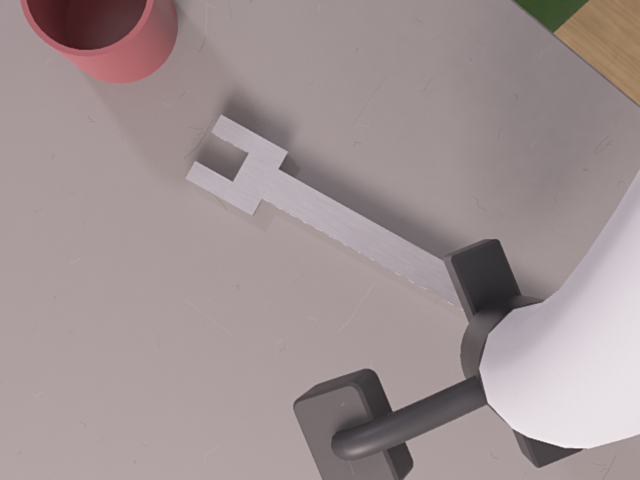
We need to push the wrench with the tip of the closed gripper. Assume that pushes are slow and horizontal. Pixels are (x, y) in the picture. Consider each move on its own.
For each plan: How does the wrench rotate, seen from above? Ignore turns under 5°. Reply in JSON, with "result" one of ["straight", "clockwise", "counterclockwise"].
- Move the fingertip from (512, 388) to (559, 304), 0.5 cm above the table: {"result": "counterclockwise"}
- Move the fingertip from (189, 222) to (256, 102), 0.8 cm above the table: {"result": "clockwise"}
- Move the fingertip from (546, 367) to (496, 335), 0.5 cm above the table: {"result": "straight"}
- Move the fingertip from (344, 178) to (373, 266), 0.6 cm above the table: {"result": "straight"}
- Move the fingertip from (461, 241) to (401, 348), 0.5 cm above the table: {"result": "clockwise"}
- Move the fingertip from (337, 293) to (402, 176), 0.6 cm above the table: {"result": "counterclockwise"}
